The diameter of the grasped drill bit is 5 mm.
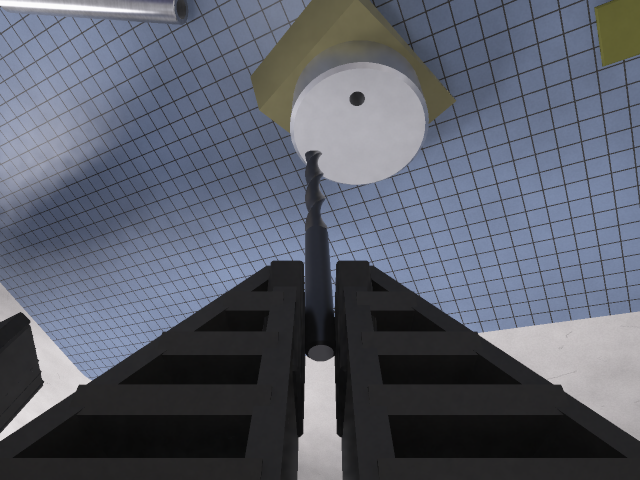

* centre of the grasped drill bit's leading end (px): [313, 153]
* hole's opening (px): [357, 98]
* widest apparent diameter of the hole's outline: 16 px
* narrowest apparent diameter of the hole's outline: 14 px
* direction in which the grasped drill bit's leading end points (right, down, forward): [-0.03, -0.59, 0.81]
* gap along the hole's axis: 34.1 mm
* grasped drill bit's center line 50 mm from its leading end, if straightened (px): [307, 289]
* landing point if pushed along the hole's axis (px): [316, 97]
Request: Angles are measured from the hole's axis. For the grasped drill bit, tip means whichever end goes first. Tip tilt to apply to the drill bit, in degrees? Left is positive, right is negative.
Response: -3°
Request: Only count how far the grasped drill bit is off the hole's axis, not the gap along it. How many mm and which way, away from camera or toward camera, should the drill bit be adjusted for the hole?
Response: 1.1 mm away from the camera.
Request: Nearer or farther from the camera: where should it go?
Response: farther
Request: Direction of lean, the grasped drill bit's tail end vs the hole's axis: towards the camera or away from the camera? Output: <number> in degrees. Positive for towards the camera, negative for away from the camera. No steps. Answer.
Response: +8
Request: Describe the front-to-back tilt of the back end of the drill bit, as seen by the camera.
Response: Leaning toward the camera
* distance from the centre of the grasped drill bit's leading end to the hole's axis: 14.0 mm
